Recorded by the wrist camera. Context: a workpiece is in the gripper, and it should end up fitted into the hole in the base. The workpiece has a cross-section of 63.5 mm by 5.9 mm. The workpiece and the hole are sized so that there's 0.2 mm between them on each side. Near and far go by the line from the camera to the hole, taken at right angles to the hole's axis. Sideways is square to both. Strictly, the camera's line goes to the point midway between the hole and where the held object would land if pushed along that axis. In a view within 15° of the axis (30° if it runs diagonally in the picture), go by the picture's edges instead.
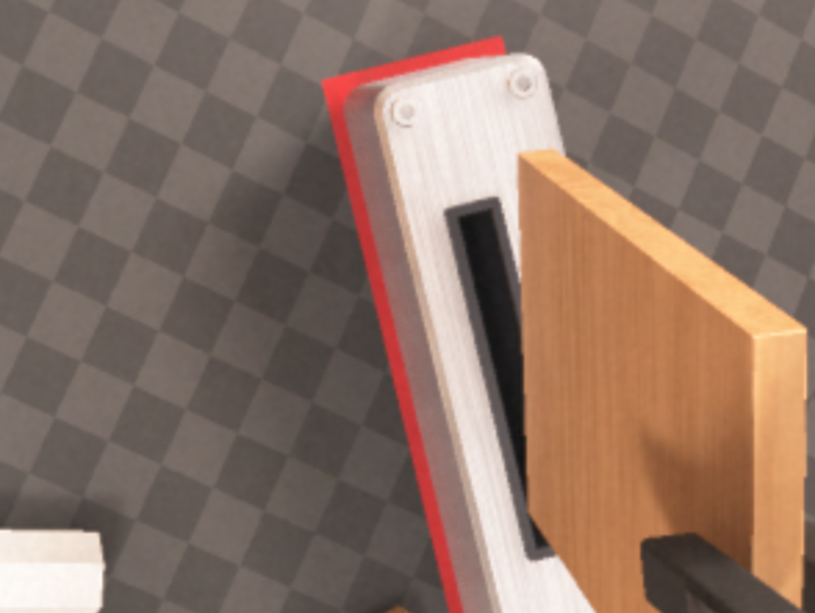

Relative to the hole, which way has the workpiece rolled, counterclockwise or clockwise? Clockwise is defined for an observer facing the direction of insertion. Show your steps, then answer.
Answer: Across its leading end, its midline runs from (522, 337) to (557, 333)
Matched to the hole, that would run from (522, 340) to (557, 331)
So it's rolled about 8° clockwise
Answer: Clockwise
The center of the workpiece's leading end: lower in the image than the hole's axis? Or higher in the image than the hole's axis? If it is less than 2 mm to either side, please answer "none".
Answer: Higher
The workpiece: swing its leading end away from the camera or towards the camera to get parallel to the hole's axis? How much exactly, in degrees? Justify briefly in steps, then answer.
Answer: Leading end at (540, 335)
50 mm back along its center line: (673, 484)
If it were straight, that would be at (665, 404)
The difference has a component of 53.5 px away from the camera
At about 7.65 px/mm, that's 53.5 / 7.65 = 7.0 mm
Its rear end leans asin(7.0 / 50) = 8° that way, so its leading end points towards the camera
Answer: Away, 8 degrees
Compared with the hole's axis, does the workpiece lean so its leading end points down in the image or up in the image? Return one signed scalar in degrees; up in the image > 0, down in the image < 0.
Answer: +9
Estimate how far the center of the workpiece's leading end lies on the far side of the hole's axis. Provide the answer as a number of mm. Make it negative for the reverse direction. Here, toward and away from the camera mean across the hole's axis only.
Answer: -11.3
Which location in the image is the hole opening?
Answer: (514, 380)
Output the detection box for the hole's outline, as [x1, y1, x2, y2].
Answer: [458, 209, 570, 549]
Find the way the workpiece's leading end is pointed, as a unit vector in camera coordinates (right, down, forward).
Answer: [-0.06, -0.23, 0.97]
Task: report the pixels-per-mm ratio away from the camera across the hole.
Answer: 5.3
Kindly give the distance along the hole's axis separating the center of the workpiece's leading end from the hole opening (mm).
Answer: 29.8 mm
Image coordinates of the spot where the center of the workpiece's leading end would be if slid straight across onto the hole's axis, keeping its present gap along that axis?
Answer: (569, 417)
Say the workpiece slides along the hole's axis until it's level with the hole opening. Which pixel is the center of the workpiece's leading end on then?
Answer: (488, 307)
